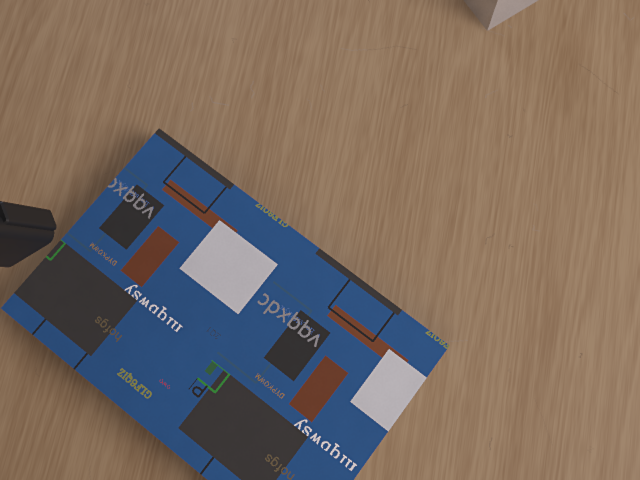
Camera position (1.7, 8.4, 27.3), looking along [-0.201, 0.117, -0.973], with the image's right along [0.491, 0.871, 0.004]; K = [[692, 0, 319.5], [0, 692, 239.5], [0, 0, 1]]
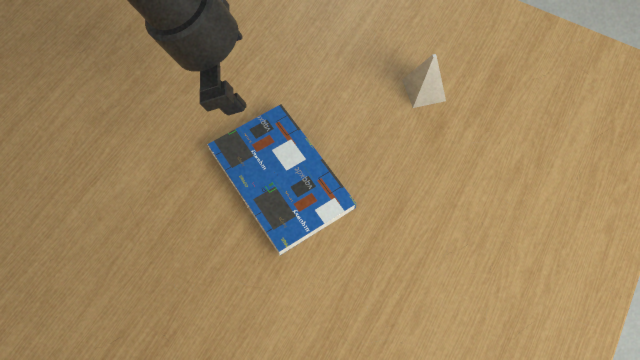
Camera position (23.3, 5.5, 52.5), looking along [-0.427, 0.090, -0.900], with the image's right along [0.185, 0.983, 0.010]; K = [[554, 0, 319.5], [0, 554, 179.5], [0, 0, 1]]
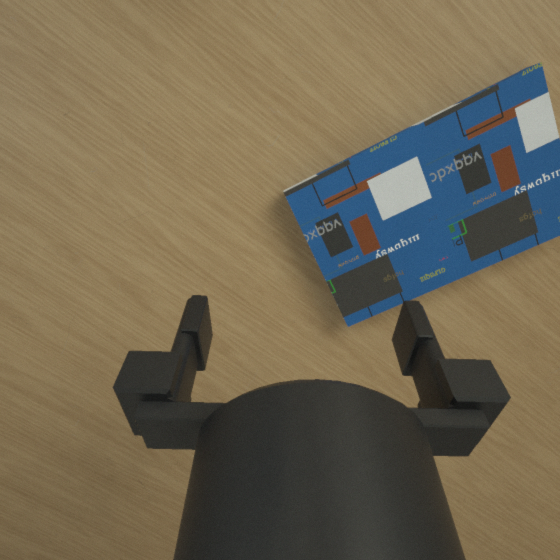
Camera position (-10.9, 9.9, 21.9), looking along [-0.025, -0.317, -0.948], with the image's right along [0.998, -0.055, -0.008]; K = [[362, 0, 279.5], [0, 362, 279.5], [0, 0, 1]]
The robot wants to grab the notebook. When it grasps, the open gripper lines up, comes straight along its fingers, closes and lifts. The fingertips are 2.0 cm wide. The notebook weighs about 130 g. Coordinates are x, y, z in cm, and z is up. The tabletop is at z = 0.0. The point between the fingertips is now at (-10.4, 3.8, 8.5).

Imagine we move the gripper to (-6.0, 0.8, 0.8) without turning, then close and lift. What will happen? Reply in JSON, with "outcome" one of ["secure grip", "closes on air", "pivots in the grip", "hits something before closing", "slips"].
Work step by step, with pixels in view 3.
Open fingertips: (308, 304) and (427, 307)
Their height above the table: 0.8 cm
Way in: clear.
The fingers overlap it by 0.8 cm from their tips.
They meet a corner or a slope.
That's too steep for friction to hold.
Answer: {"outcome": "slips"}

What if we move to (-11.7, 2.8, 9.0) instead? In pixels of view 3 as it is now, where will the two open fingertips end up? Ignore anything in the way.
(177, 343) and (364, 348)

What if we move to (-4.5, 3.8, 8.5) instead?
(358, 309) and (546, 313)

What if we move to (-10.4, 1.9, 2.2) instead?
(234, 301) and (363, 304)

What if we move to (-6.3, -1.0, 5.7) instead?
(310, 374) and (456, 378)
